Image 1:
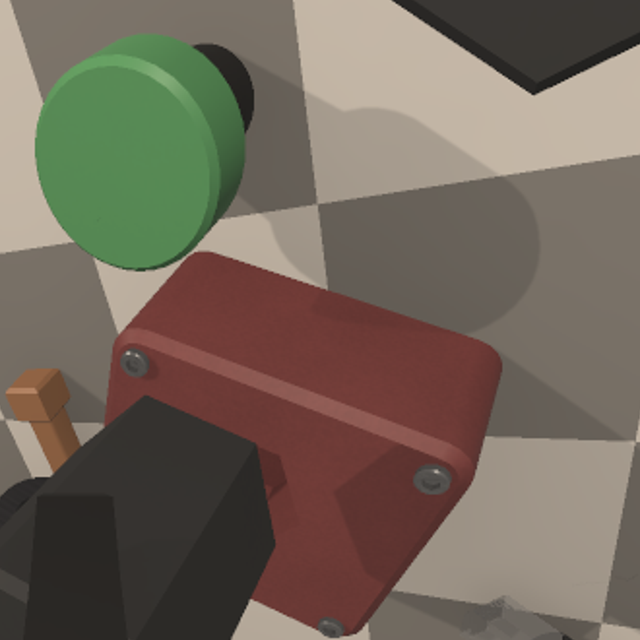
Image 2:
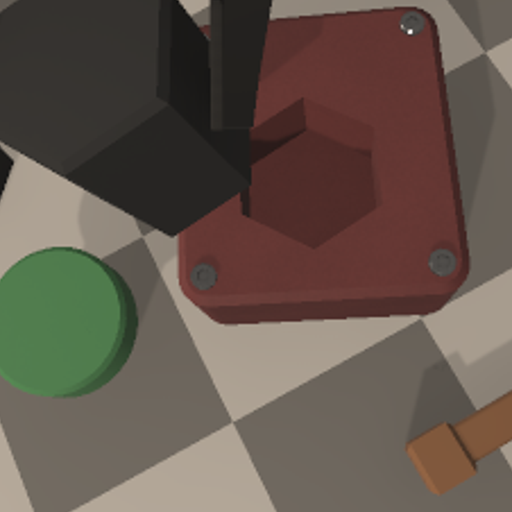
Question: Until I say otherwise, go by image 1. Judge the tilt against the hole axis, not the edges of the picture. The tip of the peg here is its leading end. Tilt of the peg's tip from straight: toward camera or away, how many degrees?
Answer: Away, 10°

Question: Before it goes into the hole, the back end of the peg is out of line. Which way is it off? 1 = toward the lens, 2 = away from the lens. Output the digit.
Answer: 1

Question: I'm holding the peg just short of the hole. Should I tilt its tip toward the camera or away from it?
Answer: Toward the camera.

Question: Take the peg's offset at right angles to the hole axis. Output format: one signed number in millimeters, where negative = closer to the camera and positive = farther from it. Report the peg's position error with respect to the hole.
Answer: -21.5

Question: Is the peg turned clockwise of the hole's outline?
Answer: Yes.

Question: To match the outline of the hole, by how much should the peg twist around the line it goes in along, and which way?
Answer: Anticlockwise, 2°.
